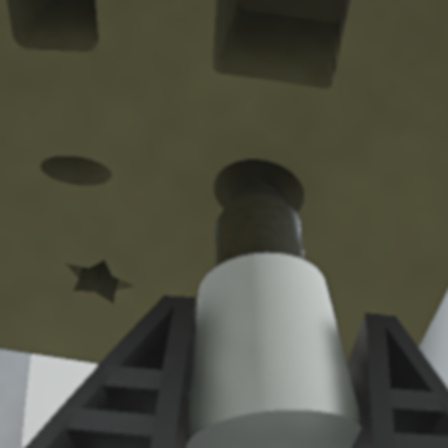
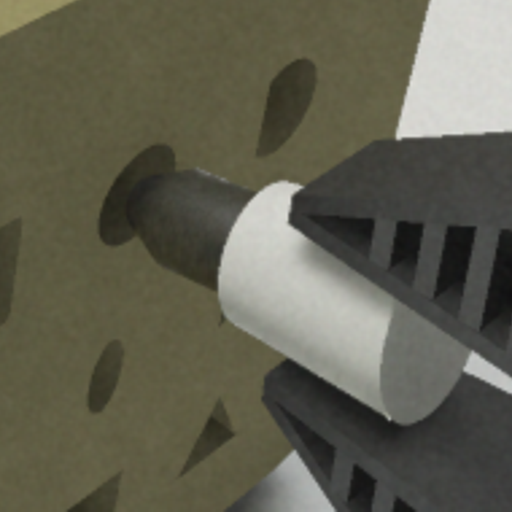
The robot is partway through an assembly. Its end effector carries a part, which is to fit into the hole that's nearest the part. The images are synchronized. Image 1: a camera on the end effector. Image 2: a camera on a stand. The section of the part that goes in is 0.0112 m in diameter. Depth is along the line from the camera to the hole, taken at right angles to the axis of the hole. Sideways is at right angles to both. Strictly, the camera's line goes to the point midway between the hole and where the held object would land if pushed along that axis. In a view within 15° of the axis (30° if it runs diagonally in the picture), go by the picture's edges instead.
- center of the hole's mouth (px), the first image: [258, 193]
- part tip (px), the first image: [255, 196]
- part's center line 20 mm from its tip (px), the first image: [264, 317]
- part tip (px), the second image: [142, 201]
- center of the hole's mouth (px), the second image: [137, 195]
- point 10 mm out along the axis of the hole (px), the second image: [208, 242]
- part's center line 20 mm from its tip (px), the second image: [293, 266]
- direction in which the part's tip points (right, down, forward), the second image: [-0.71, -0.22, 0.67]
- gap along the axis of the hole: 0.7 mm
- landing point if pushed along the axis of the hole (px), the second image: [137, 197]
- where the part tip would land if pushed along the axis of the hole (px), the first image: [255, 193]
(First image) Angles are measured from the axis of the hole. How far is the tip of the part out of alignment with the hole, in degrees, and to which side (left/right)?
11.5 degrees, left
